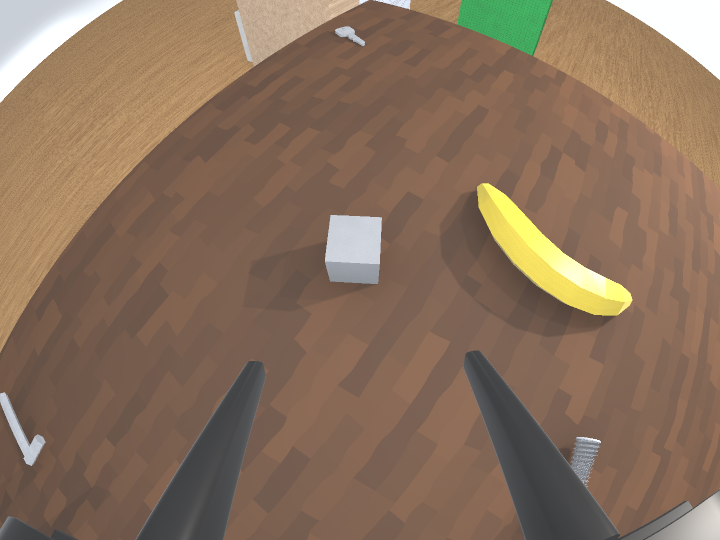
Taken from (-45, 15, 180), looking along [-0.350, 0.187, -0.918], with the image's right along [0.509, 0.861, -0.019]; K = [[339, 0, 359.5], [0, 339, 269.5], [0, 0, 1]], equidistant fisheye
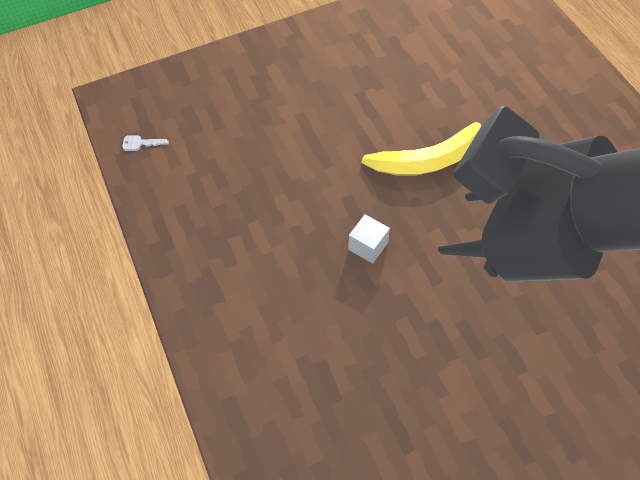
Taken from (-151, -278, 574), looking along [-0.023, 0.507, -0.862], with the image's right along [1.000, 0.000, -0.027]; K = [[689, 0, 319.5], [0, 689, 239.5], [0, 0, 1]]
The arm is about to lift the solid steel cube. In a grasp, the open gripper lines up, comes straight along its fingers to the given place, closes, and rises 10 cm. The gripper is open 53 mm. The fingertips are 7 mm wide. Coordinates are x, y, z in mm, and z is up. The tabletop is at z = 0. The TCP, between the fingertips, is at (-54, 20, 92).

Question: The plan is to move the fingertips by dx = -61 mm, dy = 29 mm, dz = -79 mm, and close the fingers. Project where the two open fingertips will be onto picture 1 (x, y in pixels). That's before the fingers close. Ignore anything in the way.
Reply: (305, 263) and (401, 259)

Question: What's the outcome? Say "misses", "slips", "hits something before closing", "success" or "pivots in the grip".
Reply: success
